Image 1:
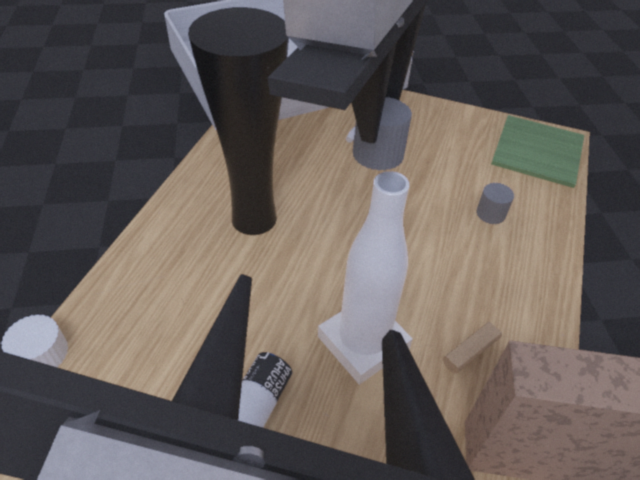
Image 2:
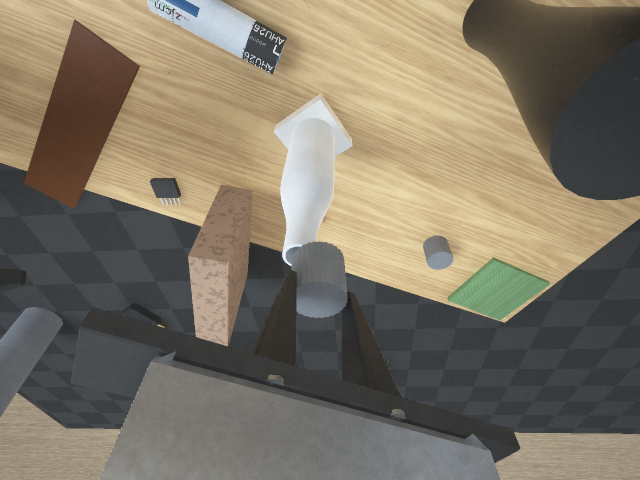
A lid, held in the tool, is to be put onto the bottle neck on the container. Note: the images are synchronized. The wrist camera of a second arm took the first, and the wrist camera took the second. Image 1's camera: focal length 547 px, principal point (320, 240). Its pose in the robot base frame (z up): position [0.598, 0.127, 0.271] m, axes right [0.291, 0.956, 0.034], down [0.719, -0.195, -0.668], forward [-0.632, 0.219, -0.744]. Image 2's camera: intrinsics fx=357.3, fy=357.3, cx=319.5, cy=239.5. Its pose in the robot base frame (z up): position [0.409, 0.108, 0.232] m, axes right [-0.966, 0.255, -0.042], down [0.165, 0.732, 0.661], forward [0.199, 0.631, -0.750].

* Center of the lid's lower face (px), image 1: (378, 154)
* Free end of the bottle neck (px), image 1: (391, 182)
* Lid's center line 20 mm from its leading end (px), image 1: (384, 111)
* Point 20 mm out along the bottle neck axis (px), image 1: (398, 143)
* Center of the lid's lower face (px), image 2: (318, 260)
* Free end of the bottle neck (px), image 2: (298, 256)
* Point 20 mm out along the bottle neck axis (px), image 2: (294, 292)
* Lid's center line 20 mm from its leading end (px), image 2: (318, 300)
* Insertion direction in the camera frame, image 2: [0.04, -0.66, 0.75]
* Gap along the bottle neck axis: 7.4 mm
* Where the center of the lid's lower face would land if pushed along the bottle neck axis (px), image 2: (318, 247)
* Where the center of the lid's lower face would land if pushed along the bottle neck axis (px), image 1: (376, 168)
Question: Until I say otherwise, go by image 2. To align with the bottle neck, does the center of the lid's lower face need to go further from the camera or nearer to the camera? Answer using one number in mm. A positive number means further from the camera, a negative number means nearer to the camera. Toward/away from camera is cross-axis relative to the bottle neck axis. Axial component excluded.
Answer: 6.2
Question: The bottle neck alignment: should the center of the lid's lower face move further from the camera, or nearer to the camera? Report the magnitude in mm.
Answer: Further, 6.2 mm
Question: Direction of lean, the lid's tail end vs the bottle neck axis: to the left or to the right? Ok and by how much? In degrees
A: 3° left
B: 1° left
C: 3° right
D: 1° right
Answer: C
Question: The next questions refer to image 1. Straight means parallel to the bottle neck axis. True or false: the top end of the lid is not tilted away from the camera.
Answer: False
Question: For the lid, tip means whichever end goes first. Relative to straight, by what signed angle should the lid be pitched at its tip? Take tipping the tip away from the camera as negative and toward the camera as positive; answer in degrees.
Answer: -3°
